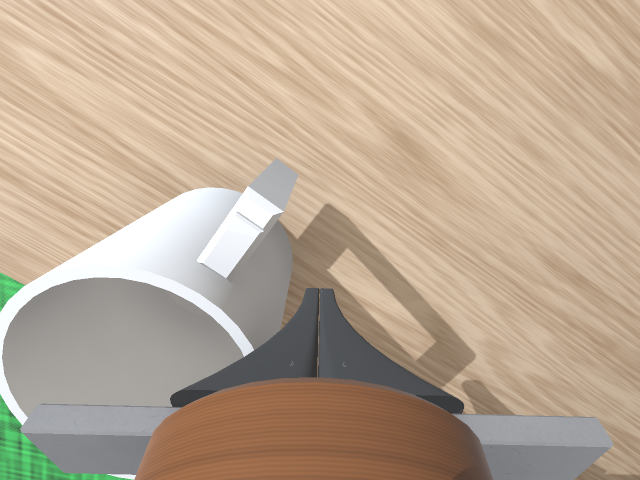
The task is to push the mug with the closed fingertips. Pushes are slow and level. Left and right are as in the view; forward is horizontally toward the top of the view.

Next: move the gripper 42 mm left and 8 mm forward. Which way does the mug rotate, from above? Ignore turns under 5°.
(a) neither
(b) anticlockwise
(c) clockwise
b
